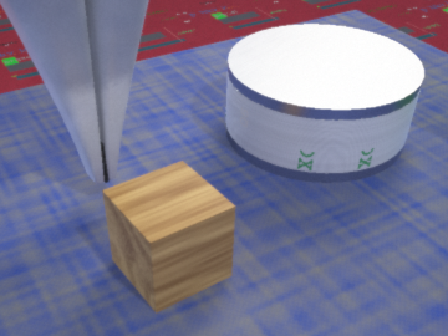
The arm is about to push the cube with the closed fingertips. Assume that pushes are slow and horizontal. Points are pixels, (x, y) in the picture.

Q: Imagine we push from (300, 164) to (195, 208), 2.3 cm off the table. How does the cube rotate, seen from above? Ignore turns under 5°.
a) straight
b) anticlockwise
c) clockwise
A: a

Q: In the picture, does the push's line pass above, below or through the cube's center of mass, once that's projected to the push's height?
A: Through it

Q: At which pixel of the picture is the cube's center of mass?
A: (169, 234)

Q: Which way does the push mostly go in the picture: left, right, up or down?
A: left
